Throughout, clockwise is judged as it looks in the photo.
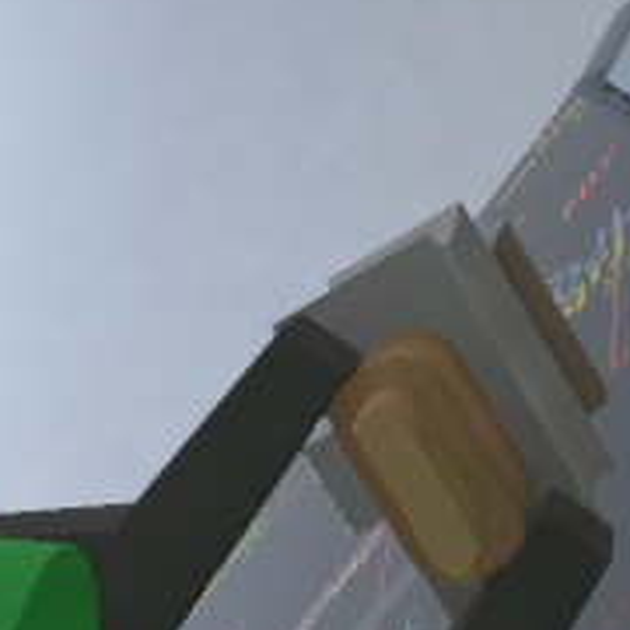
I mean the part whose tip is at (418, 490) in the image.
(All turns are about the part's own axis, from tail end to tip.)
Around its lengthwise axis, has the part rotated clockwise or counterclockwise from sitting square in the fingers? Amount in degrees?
clockwise, 25°
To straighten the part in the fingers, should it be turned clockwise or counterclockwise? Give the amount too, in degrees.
counterclockwise, 25°
